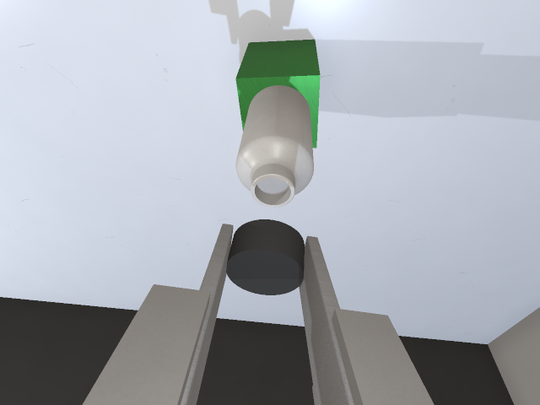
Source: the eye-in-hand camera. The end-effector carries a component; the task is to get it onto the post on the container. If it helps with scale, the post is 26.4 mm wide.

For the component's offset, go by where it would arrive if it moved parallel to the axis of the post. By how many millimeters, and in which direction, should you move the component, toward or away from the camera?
13.6 mm away from the camera
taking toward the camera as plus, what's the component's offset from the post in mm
+13.6 mm
